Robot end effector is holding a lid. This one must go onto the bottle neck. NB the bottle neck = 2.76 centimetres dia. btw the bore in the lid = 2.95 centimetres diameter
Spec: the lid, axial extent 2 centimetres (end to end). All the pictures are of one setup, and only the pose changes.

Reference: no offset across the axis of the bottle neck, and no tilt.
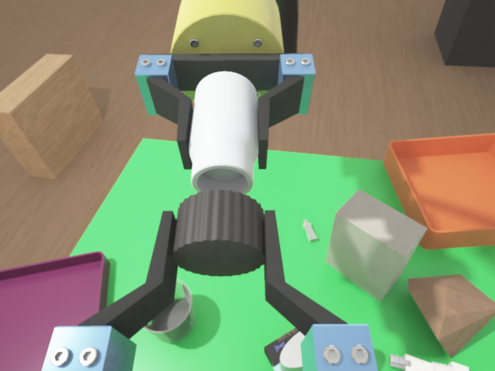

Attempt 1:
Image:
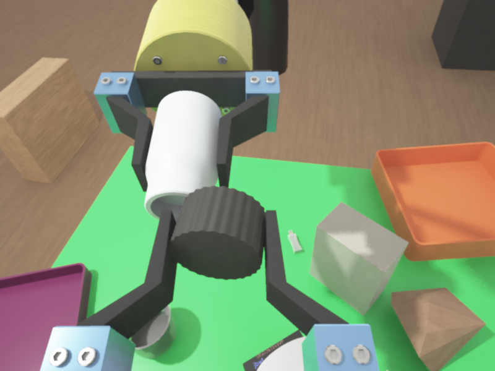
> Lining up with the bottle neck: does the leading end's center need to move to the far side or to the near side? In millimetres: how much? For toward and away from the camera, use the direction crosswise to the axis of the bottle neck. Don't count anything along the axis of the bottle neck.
Far side, 5 mm
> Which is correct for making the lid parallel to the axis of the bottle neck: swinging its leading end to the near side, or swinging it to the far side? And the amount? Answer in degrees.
Near side, 5°
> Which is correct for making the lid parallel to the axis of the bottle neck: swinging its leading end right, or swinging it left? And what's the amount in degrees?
Left, 9°
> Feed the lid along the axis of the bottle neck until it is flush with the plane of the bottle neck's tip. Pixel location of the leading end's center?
[225, 207]

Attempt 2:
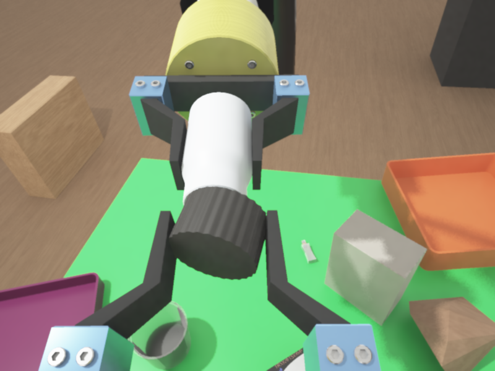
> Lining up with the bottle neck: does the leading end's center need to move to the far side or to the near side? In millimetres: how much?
Far side, 3 mm
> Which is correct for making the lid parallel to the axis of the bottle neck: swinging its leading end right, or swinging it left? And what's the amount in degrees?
Left, 15°
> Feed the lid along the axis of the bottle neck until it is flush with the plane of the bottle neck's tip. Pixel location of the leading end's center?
[227, 202]

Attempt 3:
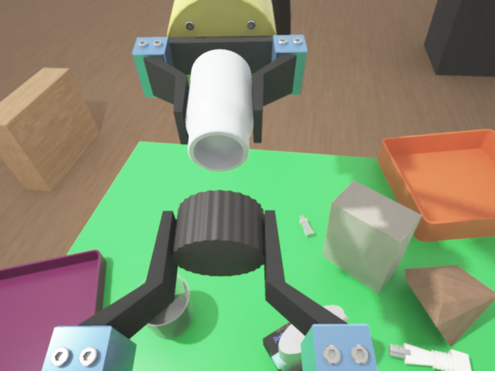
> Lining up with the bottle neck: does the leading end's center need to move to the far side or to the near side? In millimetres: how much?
Near side, 6 mm
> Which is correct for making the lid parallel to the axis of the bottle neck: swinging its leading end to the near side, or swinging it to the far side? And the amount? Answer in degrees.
Far side, 2°
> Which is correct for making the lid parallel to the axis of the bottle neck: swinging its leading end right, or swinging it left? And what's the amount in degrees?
Left, 1°
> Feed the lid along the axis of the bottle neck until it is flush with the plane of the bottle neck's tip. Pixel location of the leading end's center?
[222, 162]

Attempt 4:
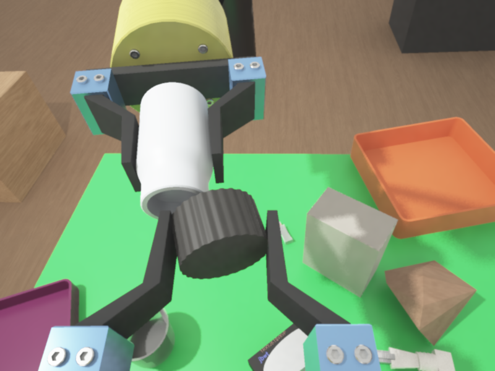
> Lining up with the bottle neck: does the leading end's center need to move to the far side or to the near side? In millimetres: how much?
Near side, 3 mm
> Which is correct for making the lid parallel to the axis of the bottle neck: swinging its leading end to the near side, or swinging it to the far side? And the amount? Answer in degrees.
Near side, 1°
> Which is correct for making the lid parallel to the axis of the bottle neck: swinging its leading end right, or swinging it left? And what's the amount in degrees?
Right, 9°
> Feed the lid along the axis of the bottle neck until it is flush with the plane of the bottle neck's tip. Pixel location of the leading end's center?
[213, 207]

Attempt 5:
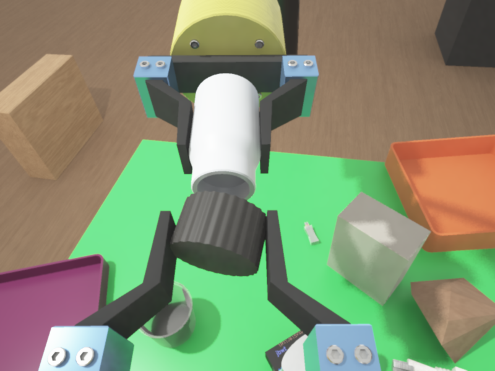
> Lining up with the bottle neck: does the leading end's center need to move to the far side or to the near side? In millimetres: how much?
Near side, 1 mm
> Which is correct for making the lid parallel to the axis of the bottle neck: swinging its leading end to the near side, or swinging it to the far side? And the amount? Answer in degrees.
Far side, 6°
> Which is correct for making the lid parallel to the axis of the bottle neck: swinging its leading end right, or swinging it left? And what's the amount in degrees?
Left, 13°
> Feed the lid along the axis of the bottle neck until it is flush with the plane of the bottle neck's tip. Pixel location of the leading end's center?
[227, 191]
